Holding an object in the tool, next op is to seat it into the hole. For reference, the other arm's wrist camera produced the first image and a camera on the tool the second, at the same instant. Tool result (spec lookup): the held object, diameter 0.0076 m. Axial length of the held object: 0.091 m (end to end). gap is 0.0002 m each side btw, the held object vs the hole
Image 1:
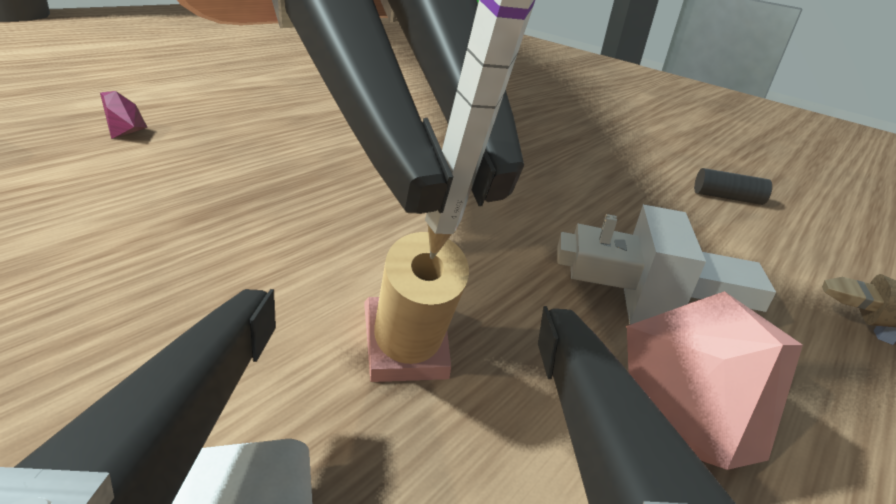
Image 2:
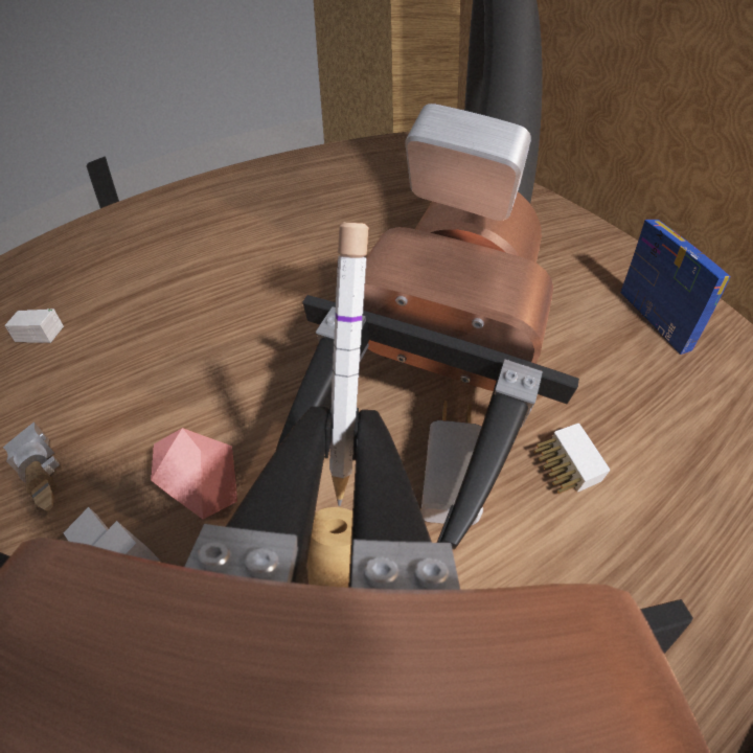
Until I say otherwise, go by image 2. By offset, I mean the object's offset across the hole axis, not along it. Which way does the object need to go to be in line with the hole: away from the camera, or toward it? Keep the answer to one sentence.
It needs to go toward the camera.

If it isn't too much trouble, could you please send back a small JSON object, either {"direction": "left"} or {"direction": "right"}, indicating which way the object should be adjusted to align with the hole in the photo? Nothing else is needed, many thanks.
{"direction": "left"}

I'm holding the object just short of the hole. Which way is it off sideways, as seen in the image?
Right.

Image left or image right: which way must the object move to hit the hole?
Image left
